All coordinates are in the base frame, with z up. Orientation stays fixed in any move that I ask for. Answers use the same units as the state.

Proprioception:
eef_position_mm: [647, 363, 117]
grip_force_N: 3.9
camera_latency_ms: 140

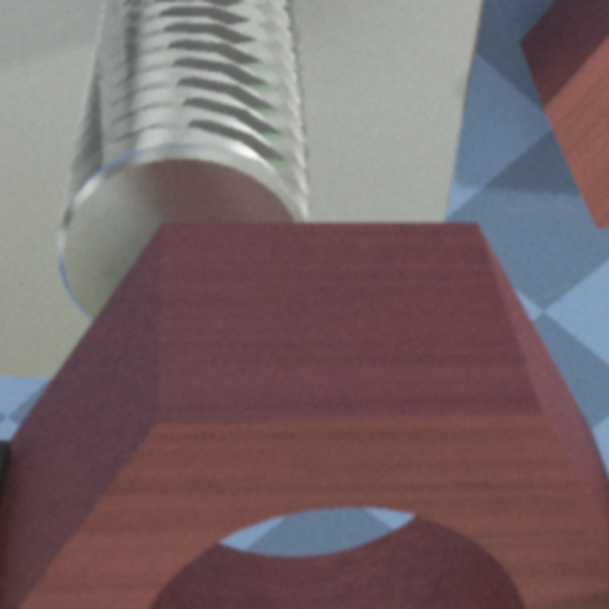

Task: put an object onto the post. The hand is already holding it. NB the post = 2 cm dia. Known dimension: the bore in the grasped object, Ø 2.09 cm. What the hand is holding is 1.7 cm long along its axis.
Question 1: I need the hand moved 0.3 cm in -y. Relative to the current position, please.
[0, -3, 0]

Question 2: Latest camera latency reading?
140 ms
